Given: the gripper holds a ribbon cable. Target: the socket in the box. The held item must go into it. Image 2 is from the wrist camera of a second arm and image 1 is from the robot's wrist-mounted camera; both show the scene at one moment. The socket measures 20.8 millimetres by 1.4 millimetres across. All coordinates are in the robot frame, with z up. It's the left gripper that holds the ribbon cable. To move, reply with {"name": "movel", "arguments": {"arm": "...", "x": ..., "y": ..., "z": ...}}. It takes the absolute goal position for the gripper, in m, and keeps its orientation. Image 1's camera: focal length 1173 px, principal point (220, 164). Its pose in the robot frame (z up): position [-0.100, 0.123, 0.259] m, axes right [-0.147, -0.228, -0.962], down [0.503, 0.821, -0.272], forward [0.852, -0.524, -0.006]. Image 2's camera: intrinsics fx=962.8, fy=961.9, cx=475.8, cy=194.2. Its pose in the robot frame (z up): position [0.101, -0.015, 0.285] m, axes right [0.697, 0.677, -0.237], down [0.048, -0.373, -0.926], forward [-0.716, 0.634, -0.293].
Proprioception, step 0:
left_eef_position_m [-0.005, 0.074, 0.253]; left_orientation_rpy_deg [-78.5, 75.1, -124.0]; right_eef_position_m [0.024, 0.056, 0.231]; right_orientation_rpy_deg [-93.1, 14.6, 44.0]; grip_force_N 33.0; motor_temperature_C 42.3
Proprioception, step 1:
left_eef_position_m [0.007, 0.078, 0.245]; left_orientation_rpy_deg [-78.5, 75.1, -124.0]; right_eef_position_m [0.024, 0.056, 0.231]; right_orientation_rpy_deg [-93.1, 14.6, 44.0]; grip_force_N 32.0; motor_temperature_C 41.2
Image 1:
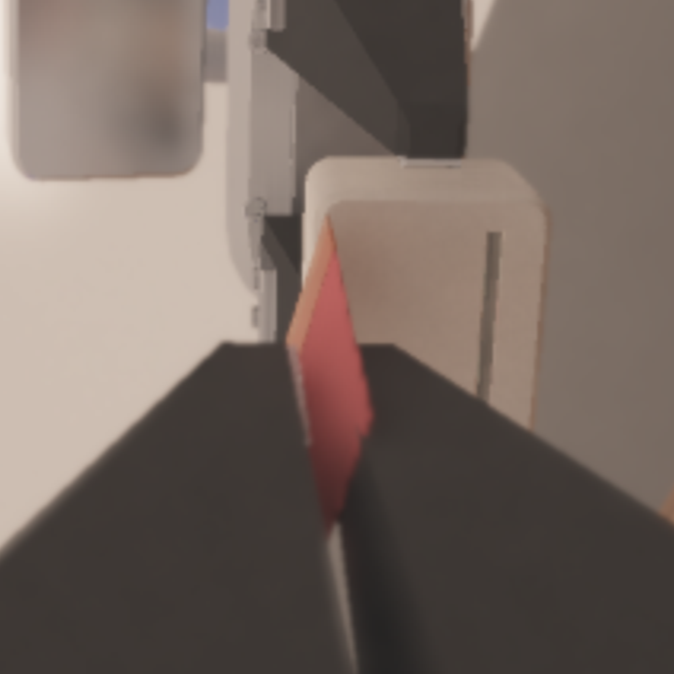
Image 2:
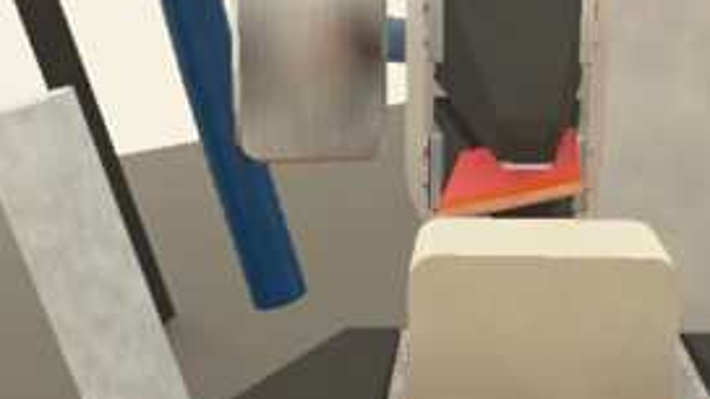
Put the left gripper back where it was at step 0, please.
{"name": "movel", "arguments": {"arm": "left", "x": -0.005, "y": 0.074, "z": 0.253}}

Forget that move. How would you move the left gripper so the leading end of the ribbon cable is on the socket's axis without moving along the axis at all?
{"name": "movel", "arguments": {"arm": "left", "x": 0.006, "y": 0.076, "z": 0.224}}
